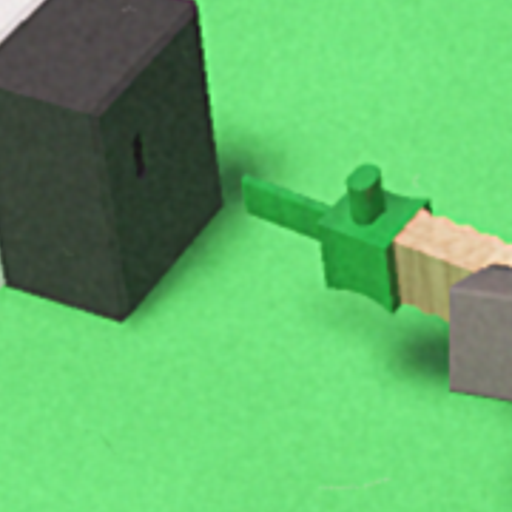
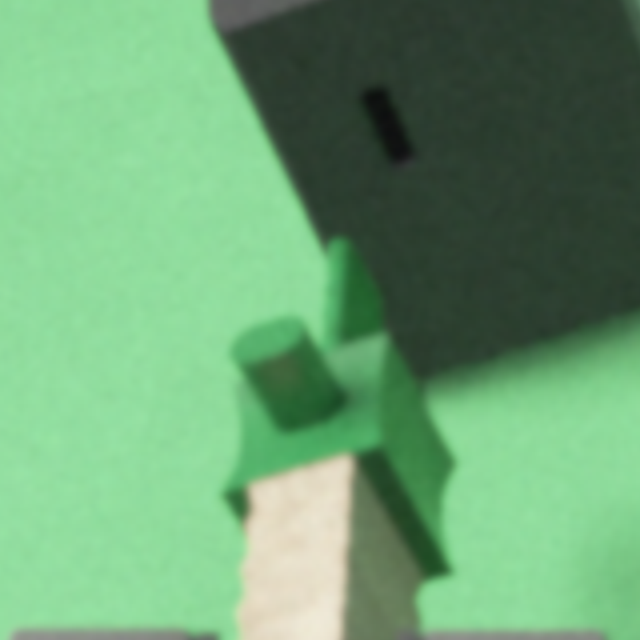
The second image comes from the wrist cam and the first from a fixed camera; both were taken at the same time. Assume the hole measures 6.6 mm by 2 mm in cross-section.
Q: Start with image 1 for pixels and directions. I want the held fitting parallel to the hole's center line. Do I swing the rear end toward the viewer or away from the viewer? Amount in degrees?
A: away, 4 deg

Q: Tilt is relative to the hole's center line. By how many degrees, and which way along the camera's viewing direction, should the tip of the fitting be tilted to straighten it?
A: 4° toward the camera

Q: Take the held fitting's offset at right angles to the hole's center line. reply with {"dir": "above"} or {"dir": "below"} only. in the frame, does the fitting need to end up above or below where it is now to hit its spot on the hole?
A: {"dir": "above"}

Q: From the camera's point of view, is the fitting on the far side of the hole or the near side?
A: The near side

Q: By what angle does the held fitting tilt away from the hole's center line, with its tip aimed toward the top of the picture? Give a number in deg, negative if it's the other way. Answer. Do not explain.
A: +4
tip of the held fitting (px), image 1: (247, 193)
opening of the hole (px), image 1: (140, 155)
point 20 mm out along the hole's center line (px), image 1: (282, 197)
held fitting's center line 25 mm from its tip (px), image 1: (421, 260)
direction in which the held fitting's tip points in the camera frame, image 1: [-0.86, -0.32, 0.40]
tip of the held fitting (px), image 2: (355, 274)
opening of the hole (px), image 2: (388, 128)
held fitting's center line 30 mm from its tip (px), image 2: (333, 614)
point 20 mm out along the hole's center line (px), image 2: (410, 308)
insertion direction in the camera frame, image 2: [-0.03, -0.61, 0.79]
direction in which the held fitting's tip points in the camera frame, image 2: [0.07, -0.64, 0.77]
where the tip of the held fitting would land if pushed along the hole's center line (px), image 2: (340, 123)
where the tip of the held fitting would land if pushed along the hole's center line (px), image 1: (127, 158)

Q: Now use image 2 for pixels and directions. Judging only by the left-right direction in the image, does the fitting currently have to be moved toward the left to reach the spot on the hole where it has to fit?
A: No

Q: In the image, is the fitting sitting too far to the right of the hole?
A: No
